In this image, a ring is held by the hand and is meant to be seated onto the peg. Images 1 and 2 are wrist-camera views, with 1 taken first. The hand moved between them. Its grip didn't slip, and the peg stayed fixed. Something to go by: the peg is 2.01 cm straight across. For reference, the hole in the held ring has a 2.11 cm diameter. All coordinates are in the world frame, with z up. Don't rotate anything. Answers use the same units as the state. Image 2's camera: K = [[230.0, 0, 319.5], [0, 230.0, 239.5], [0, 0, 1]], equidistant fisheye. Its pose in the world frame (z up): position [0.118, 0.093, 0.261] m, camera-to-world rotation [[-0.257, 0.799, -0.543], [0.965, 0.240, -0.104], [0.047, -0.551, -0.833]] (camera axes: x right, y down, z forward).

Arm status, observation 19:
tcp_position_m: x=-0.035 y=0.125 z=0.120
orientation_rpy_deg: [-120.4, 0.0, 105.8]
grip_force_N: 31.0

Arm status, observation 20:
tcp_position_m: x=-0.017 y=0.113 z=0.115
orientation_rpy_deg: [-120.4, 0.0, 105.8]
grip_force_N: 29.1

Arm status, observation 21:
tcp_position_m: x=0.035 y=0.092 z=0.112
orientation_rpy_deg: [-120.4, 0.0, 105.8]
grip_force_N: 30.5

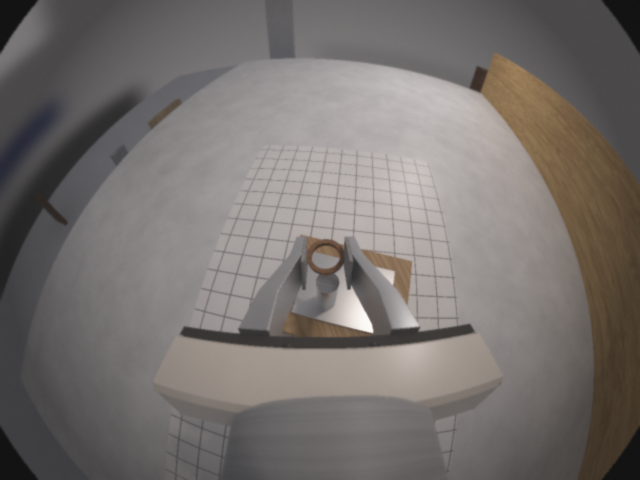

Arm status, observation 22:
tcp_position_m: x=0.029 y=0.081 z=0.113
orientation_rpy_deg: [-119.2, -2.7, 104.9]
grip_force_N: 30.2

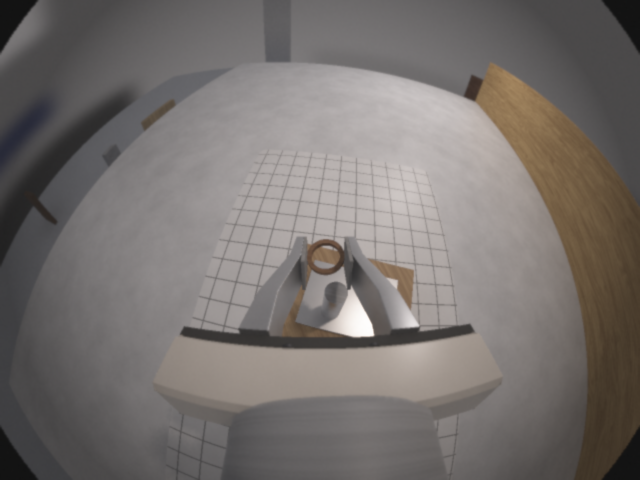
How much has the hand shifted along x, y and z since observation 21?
x=-0.006 y=-0.011 z=0.001

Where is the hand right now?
x=0.029 y=0.081 z=0.113
